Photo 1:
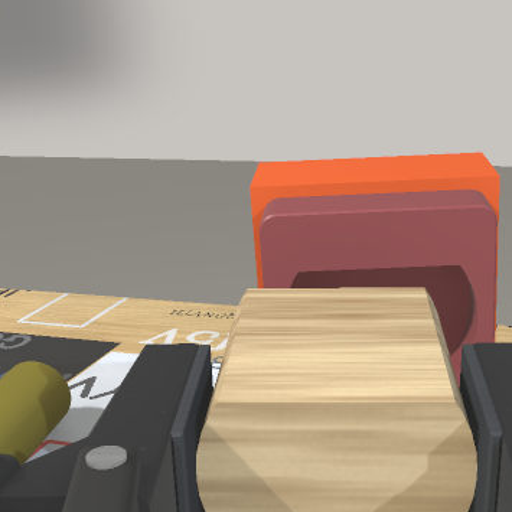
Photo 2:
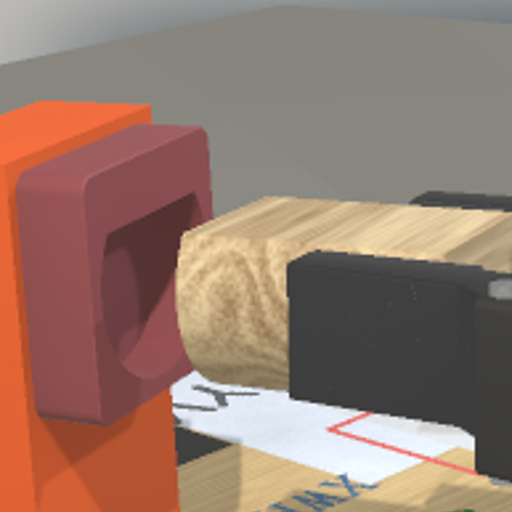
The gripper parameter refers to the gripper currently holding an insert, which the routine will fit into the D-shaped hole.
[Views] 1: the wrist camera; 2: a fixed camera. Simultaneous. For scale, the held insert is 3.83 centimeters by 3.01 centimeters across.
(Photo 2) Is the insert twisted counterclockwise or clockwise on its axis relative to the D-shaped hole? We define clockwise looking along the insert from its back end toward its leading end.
Clockwise

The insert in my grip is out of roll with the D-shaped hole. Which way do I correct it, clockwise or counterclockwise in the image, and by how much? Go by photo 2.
Counterclockwise, by 2°.

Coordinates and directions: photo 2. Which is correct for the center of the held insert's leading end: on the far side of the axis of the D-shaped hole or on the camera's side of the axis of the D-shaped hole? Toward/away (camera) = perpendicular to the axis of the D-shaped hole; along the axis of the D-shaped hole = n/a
Camera's side
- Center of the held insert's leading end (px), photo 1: (336, 345)
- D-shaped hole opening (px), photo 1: (380, 322)
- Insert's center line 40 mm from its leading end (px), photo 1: (336, 450)
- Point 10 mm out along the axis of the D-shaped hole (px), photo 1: (382, 340)
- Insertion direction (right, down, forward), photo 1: [0.01, -0.40, 0.92]
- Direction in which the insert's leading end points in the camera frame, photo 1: [0.01, -0.40, 0.92]
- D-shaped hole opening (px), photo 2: (156, 272)
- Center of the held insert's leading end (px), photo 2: (229, 274)
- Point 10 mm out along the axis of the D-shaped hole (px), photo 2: (204, 276)
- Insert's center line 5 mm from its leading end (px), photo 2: (254, 277)
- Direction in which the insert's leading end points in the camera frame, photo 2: [-0.86, -0.06, 0.51]
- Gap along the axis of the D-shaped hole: 20 mm
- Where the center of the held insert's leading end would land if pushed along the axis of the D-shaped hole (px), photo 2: (131, 266)
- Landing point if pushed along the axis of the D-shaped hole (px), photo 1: (336, 307)
